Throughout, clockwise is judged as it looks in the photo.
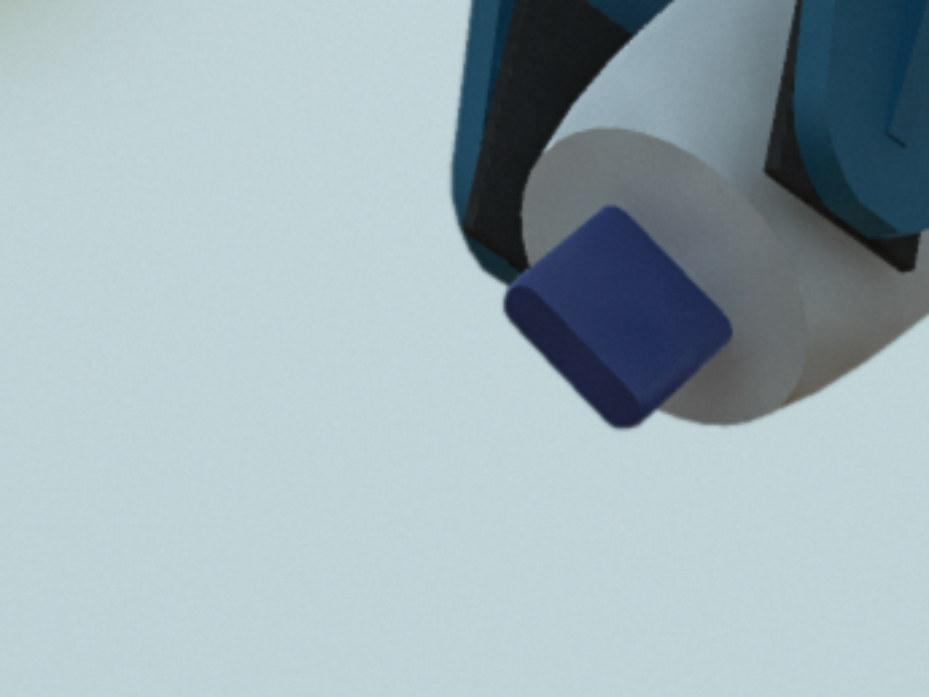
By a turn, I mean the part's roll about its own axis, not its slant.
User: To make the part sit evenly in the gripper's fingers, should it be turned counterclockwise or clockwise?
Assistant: clockwise
